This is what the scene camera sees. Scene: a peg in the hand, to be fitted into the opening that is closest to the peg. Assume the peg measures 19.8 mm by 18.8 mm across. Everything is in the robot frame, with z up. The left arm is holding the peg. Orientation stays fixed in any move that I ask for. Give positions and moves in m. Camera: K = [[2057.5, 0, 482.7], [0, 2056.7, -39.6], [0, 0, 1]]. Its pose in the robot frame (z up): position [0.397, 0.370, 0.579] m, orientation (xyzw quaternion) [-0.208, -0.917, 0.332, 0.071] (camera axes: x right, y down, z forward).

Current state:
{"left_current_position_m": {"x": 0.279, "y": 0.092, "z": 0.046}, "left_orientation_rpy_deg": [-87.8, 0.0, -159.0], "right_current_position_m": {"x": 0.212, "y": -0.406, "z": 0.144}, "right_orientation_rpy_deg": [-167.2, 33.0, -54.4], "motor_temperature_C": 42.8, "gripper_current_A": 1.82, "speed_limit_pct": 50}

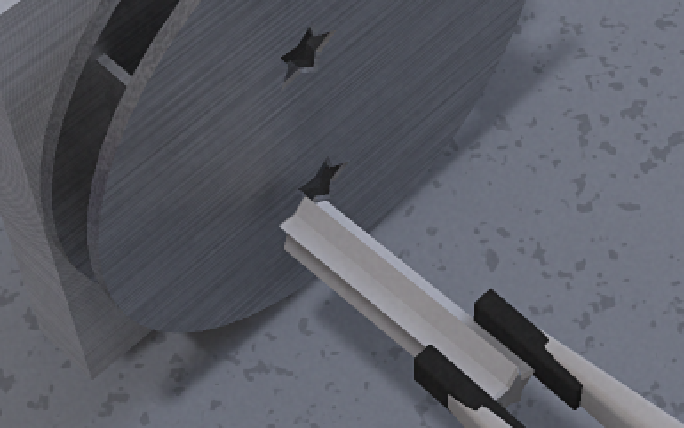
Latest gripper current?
1.82 A

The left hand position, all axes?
{"x": 0.279, "y": 0.092, "z": 0.046}
